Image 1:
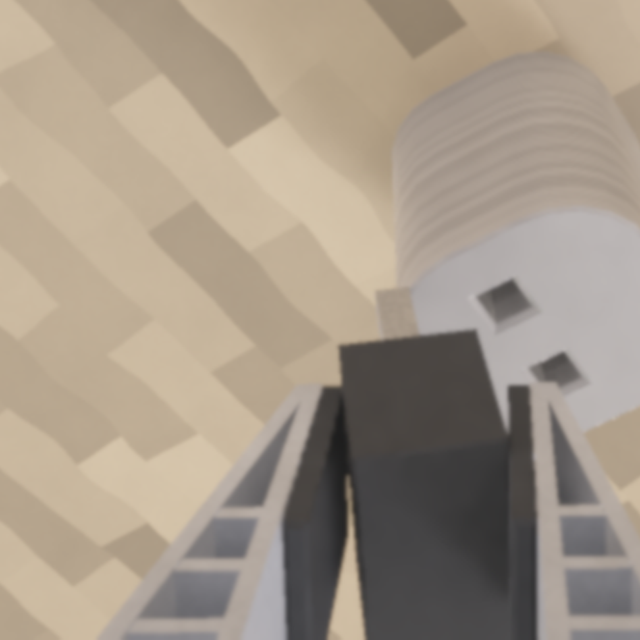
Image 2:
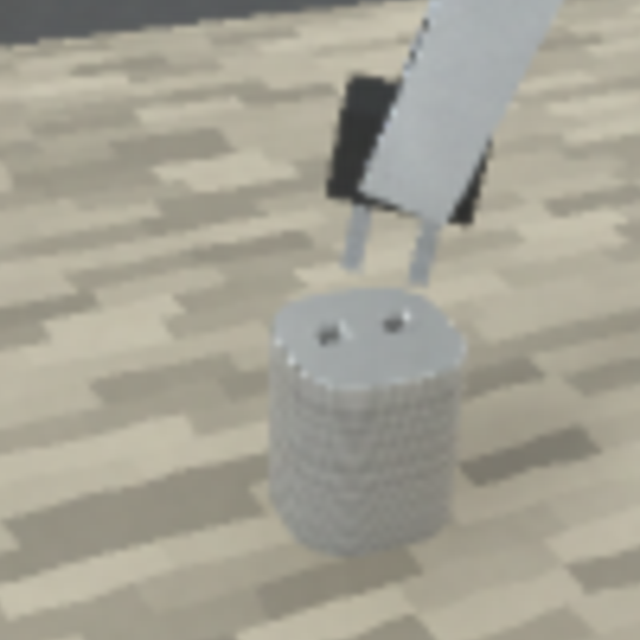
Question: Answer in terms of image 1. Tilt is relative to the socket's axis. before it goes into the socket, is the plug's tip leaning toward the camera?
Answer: no
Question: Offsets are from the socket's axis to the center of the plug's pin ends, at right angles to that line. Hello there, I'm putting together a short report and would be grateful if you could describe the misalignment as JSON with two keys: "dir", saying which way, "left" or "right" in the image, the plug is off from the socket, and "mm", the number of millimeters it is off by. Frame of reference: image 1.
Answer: {"dir": "left", "mm": 14.7}
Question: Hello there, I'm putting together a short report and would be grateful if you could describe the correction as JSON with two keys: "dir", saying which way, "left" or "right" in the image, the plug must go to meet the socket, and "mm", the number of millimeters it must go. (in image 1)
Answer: {"dir": "right", "mm": 14.7}
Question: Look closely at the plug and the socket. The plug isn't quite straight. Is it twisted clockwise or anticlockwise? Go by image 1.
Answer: clockwise
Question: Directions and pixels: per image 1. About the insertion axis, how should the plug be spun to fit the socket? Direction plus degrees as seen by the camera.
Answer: CCW 28°
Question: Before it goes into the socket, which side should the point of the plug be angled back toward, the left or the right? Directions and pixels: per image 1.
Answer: It should be angled back toward the right.
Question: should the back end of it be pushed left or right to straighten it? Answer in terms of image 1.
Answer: left
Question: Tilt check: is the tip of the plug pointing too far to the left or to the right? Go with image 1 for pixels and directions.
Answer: left
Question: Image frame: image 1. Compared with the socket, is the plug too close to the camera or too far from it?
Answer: Too close
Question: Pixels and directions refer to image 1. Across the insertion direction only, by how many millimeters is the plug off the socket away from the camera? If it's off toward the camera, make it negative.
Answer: -2.7 mm
